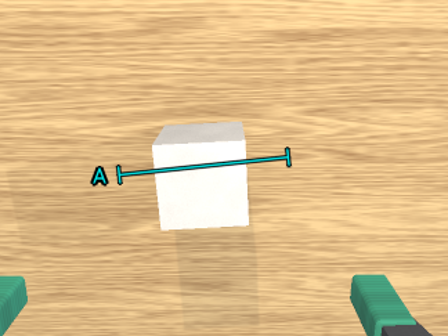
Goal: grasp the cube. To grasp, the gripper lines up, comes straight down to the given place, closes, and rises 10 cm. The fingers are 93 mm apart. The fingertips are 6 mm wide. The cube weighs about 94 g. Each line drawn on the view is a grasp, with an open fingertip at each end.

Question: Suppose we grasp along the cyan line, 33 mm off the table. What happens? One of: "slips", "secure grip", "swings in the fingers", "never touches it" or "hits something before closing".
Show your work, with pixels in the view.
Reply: Open fingertips: (119, 174) and (288, 157)
Way in: clear.
The fingers overlap it by 14 mm from their tips.
Width at the pads: 47 mm
Once gripped, the pads press on it head-on.
Weight: about 94 g
Center of mass: (204, 172), 7 mm horizontally from the middle of where it's gripped
The pads can hold that.
Answer: secure grip
